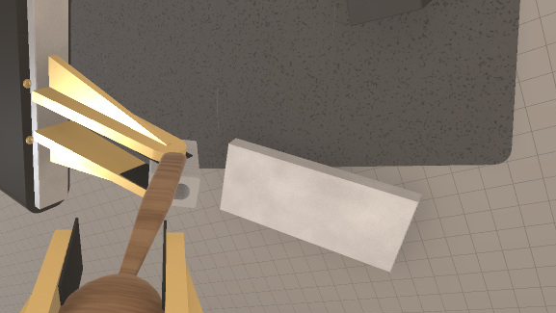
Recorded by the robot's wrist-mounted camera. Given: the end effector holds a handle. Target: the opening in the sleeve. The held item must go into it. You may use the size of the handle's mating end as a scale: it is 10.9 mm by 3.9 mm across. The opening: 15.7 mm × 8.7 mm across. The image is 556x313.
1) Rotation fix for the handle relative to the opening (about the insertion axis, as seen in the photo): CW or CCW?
CW
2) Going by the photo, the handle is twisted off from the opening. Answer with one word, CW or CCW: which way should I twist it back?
CW
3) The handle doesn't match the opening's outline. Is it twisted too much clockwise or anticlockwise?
anticlockwise
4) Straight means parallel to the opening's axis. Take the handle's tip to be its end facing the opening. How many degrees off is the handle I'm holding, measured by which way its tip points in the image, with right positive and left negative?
8°
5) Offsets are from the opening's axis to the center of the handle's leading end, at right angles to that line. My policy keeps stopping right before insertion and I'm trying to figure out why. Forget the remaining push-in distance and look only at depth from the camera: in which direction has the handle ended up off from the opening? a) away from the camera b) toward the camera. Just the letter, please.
b
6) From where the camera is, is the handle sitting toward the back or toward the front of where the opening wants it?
front
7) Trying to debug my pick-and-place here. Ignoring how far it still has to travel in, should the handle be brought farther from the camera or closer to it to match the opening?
Farther
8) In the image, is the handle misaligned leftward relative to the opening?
No
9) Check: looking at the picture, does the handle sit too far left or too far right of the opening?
Too far right
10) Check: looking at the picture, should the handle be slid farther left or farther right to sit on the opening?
Farther left
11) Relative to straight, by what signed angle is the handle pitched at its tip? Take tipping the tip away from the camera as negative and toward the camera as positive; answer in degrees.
-6°
